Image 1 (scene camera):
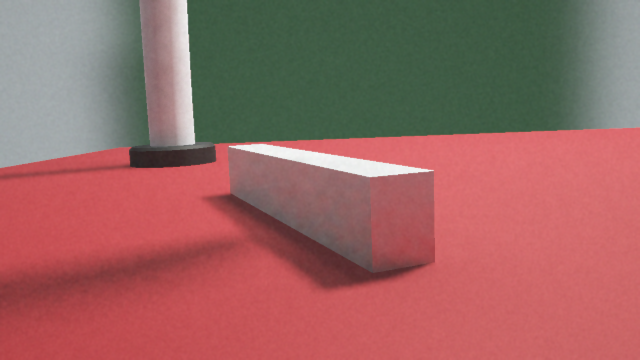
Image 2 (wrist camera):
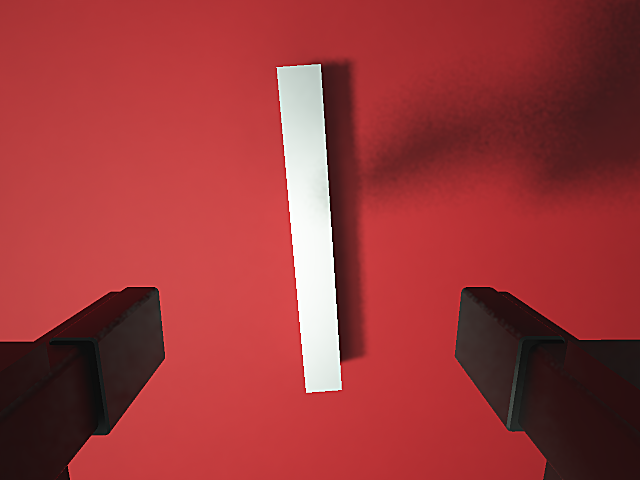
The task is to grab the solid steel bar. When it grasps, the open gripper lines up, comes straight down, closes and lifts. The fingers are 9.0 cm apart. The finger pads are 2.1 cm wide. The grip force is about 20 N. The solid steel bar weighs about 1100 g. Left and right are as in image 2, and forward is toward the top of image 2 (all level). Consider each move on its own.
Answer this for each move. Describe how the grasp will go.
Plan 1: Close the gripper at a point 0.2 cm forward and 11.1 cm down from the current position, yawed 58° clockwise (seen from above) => A finger hits the solid steel bar on the way in.
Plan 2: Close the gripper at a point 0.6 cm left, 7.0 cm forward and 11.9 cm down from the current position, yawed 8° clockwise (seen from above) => It swings in the fingers, since they grip too far from its center of mass.
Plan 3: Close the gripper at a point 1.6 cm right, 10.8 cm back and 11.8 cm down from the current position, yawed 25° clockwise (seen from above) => It slips out as the fingers close.
